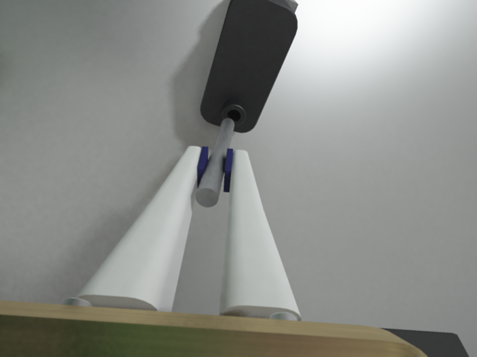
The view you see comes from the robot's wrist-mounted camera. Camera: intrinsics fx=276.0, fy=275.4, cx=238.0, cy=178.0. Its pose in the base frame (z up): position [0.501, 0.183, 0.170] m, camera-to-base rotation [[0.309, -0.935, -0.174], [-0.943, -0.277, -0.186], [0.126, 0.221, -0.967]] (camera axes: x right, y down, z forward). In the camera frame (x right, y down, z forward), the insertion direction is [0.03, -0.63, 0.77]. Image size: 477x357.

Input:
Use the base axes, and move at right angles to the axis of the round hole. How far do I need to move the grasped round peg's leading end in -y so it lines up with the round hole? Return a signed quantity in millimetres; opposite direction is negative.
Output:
2

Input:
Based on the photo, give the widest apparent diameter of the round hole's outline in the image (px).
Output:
14 px

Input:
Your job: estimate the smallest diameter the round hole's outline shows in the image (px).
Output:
12 px

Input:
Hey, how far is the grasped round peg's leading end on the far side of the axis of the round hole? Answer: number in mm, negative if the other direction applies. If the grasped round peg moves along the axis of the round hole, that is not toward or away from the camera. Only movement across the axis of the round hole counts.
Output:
2

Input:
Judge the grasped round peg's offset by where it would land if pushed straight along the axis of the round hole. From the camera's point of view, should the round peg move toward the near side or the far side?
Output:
Toward the near side.

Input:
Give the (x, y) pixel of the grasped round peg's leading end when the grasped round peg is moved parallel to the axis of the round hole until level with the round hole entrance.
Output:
(228, 118)

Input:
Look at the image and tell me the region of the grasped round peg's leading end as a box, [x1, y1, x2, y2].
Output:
[221, 118, 234, 130]

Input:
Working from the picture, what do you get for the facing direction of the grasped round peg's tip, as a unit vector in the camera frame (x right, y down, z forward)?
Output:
[0.05, -0.48, 0.88]

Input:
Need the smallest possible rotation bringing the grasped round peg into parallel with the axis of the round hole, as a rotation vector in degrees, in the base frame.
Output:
[4, -10, 2]

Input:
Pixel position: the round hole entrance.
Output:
(233, 116)

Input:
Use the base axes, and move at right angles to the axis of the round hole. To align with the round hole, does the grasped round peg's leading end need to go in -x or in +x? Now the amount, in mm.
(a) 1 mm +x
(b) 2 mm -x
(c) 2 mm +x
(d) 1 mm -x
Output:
c

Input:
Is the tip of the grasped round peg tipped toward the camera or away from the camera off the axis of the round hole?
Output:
Away

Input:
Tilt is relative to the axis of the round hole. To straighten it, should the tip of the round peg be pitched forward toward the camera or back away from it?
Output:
The tip should be pitched forward toward the camera.

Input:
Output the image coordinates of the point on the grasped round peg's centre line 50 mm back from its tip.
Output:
(216, 163)

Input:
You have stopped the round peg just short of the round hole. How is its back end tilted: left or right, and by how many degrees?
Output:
Left, 2°

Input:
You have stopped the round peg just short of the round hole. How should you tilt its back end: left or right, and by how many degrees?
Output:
Right, 2°

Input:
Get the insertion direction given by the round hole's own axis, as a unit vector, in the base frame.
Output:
[0.47, 0.00, -0.88]

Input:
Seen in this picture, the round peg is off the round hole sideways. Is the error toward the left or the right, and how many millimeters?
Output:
Toward the left, 3 mm

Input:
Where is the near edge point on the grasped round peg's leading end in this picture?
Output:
(228, 118)

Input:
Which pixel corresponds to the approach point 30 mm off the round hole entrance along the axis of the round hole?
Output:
(231, 144)
